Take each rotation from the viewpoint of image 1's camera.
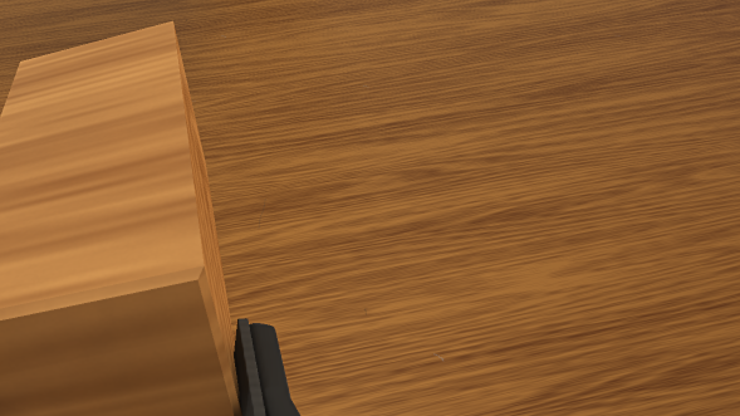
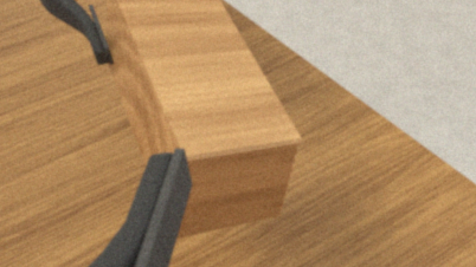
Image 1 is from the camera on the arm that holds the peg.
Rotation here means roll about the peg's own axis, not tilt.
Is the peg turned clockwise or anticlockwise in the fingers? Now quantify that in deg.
Anticlockwise, 15°
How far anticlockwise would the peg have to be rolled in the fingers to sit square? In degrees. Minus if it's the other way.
-15
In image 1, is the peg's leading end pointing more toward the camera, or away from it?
Away
